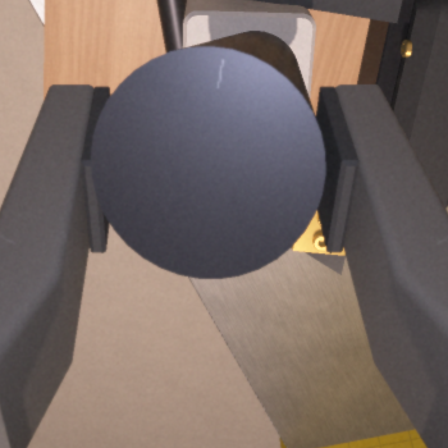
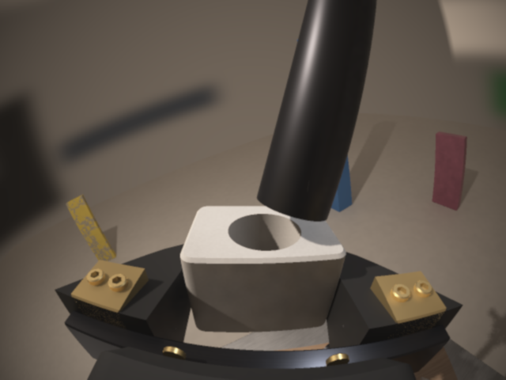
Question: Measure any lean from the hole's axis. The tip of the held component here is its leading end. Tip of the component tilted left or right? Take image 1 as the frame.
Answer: Right
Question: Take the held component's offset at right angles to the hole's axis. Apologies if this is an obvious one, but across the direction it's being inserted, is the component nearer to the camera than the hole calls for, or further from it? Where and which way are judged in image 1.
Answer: nearer
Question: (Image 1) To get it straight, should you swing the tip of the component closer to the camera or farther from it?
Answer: closer
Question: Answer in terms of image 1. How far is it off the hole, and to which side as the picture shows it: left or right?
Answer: 1 mm to the right
